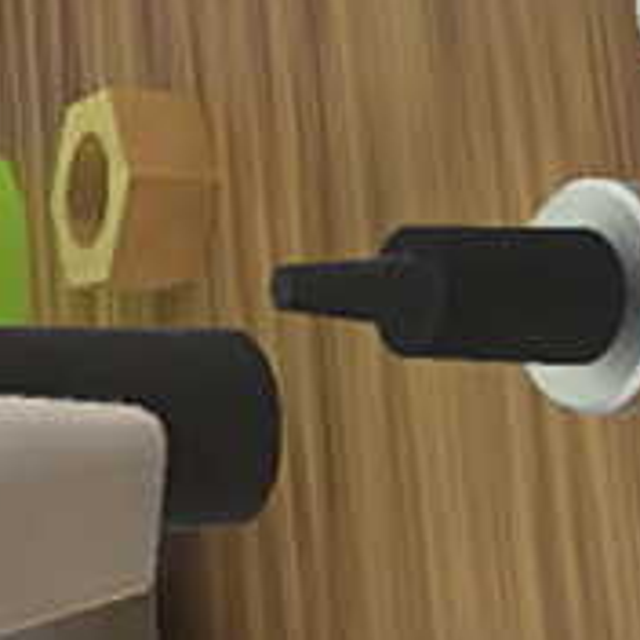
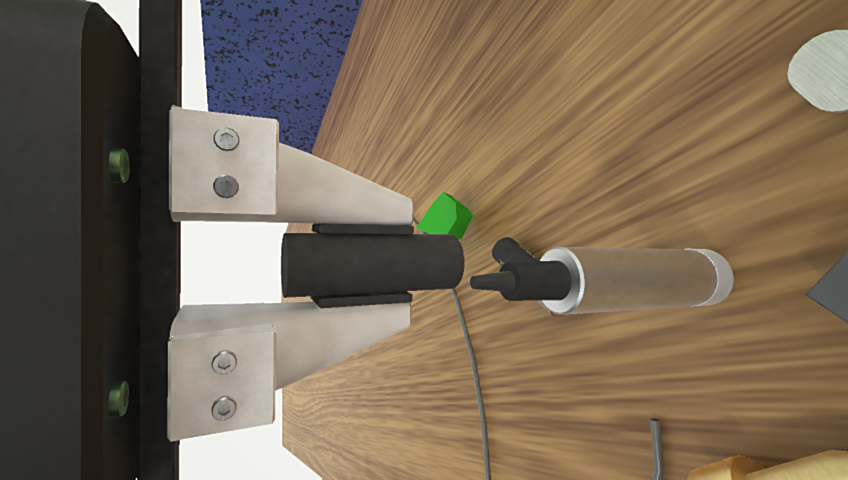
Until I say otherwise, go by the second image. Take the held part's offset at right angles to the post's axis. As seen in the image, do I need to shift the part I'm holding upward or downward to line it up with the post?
downward
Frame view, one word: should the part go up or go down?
down
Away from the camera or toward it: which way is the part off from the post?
away
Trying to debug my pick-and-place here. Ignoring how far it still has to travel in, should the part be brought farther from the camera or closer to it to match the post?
Closer
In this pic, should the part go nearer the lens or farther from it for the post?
Nearer
